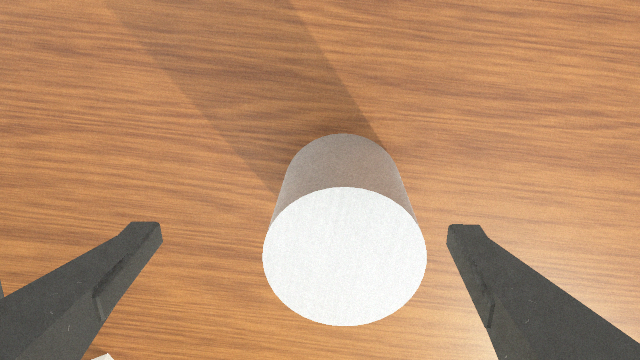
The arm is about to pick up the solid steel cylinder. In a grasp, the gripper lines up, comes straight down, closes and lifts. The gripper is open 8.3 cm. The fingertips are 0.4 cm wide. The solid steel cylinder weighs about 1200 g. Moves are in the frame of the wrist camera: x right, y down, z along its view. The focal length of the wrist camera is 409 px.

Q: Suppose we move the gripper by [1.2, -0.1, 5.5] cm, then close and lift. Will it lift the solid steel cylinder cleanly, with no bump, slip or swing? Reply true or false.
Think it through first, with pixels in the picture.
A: Open fingertips: [238, 214] and [434, 215]
Their height above the table: 2.8 cm
Way in: clear.
The fingers overlap it by 3.4 cm from their tips.
Width at the pads: 5.6 cm
Once gripped, the pads press on it head-on.
Weight: about 1200 g
Center of mass: [342, 219], 0.2 cm horizontally from the middle of where it's gripped
The pads can hold that.
Answer: true

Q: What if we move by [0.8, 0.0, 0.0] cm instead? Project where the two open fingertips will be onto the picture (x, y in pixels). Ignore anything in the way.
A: [188, 232] and [473, 234]

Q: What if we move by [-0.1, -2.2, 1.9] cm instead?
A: [181, 160] and [427, 160]
